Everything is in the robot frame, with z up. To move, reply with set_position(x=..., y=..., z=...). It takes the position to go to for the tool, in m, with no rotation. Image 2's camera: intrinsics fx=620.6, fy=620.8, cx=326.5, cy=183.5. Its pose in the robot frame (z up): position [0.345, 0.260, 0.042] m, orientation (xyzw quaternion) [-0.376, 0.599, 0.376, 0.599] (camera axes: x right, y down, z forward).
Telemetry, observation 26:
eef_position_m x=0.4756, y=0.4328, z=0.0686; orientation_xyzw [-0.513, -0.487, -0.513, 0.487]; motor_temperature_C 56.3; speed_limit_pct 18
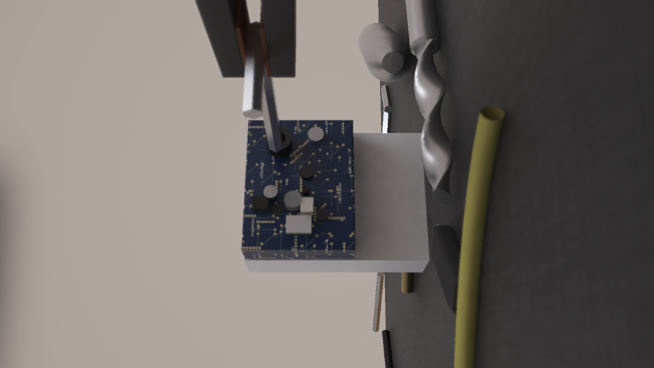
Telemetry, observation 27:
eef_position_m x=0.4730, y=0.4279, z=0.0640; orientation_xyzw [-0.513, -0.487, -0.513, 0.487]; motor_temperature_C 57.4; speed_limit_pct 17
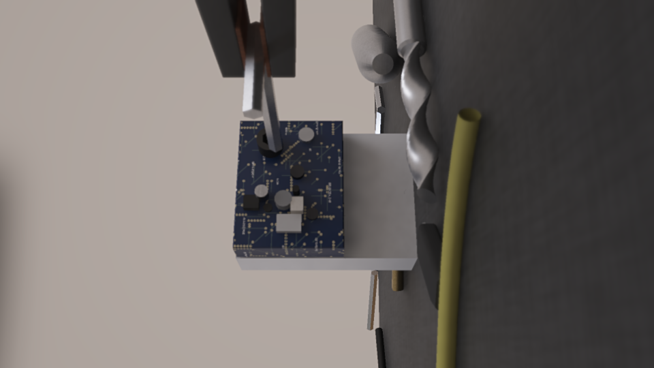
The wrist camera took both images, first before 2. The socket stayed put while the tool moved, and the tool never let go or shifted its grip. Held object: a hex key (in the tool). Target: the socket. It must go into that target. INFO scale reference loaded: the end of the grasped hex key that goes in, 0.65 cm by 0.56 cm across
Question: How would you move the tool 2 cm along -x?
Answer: set_position(x=0.4530, y=0.4279, z=0.0640)

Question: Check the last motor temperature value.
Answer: 57.4 C

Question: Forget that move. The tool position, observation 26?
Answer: x=0.4756, y=0.4328, z=0.0686
